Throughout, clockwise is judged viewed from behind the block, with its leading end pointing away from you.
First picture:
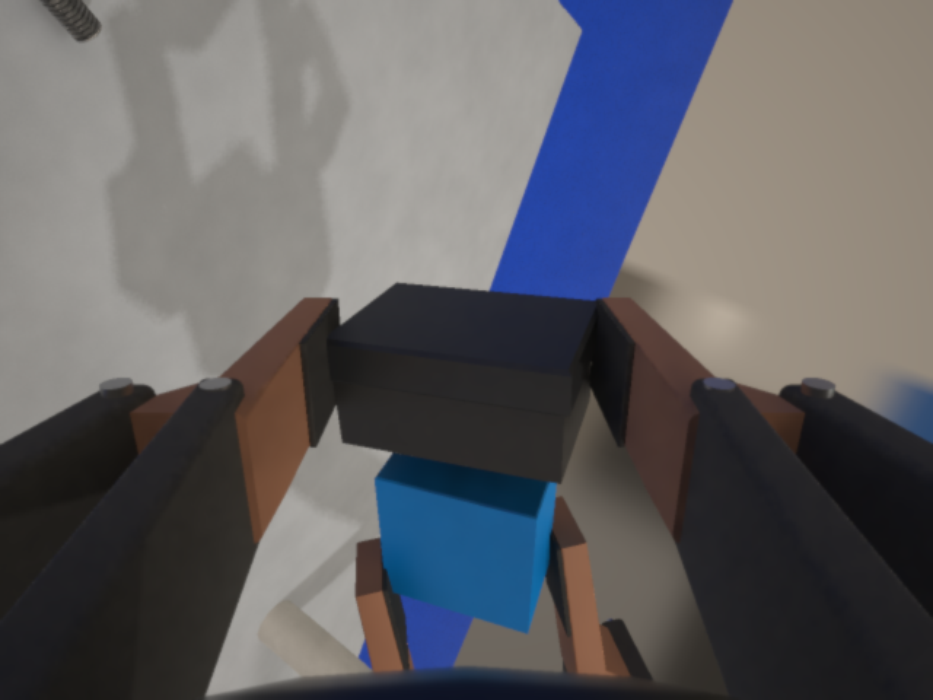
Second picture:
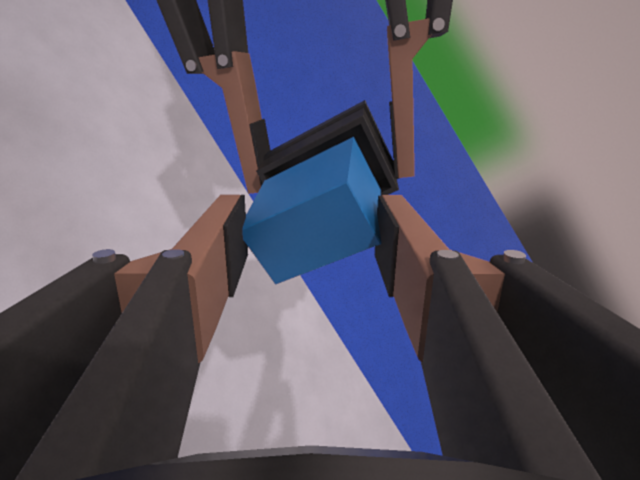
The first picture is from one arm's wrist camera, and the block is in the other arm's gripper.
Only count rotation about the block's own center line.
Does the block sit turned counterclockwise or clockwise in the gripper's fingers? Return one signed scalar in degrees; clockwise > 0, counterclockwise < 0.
-30
